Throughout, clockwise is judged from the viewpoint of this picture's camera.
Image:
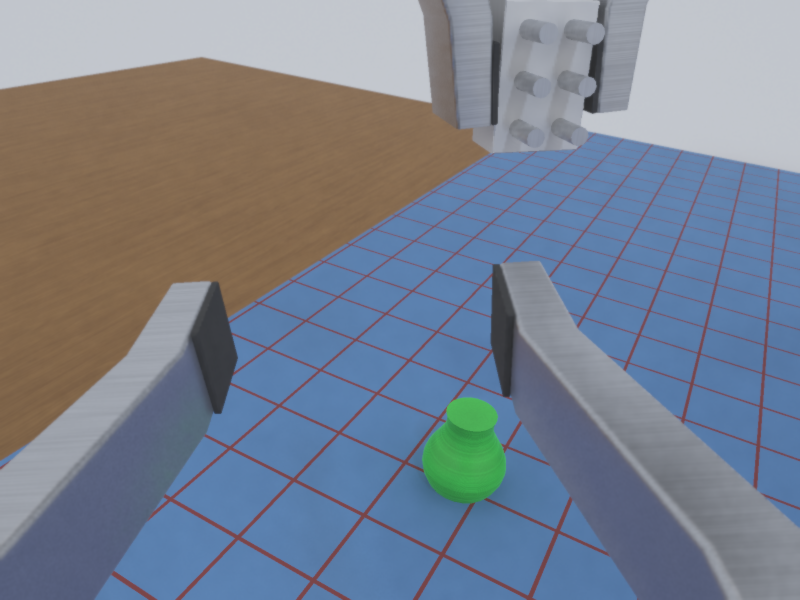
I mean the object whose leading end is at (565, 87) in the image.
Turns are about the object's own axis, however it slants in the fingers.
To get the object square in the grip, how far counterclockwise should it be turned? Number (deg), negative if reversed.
4
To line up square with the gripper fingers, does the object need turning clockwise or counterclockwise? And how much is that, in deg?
4 degrees counterclockwise
